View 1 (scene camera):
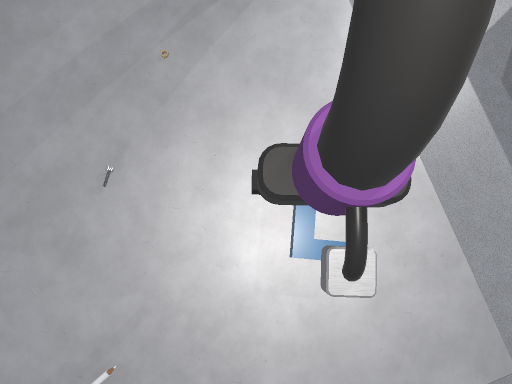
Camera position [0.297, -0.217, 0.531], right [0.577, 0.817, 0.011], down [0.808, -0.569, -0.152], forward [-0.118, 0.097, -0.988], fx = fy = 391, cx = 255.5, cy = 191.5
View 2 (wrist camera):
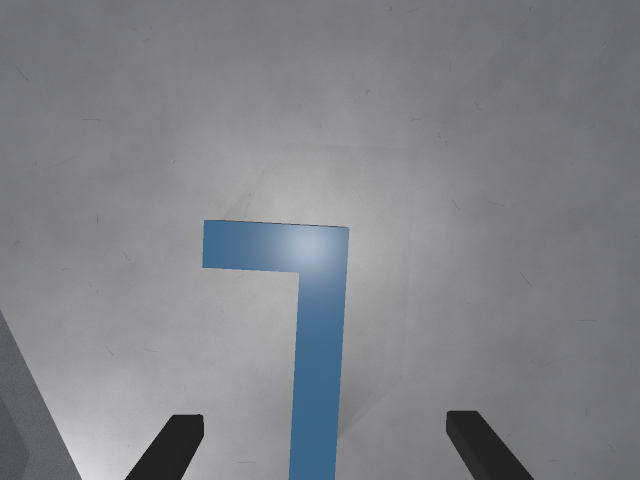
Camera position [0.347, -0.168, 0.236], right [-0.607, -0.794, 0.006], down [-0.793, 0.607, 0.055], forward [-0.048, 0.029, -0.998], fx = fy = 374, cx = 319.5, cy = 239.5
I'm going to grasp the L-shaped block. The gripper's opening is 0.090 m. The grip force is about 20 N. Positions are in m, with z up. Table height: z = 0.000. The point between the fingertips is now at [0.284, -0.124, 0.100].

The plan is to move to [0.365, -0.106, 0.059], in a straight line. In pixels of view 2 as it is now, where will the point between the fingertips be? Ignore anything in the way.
[189, 267]

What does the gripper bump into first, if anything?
Nothing
